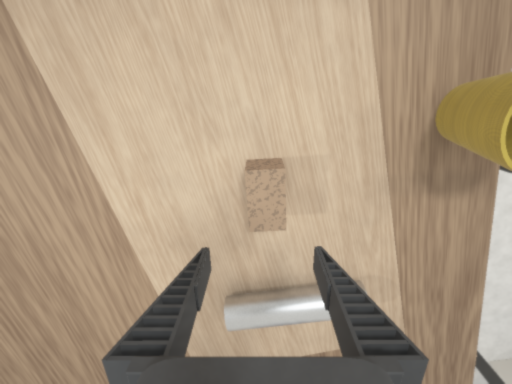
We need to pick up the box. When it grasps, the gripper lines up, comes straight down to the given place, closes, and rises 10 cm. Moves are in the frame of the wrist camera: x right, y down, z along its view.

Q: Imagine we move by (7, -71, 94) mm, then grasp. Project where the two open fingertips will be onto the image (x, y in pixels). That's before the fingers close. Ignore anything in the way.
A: (234, 161) and (298, 160)

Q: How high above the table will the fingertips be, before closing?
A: 14 mm

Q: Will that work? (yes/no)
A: yes
